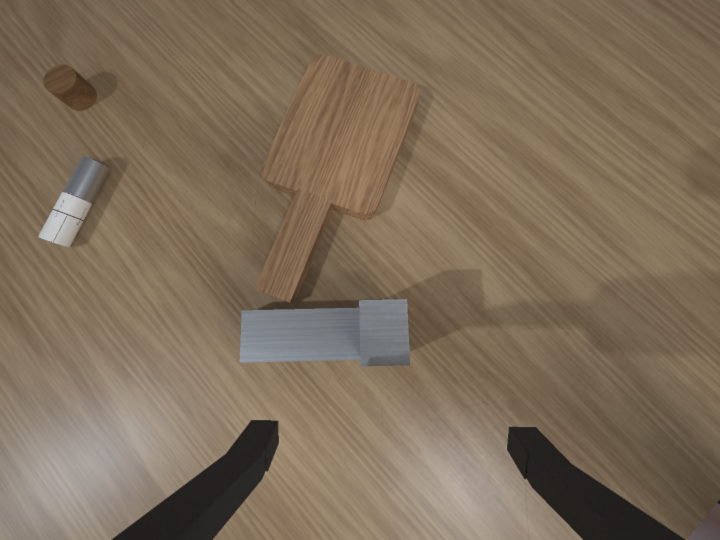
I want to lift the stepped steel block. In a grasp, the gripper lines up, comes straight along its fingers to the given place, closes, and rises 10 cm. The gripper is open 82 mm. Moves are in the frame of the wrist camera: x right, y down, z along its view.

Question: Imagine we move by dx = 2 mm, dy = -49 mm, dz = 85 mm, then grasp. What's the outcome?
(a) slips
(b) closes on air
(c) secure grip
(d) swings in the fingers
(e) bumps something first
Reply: a
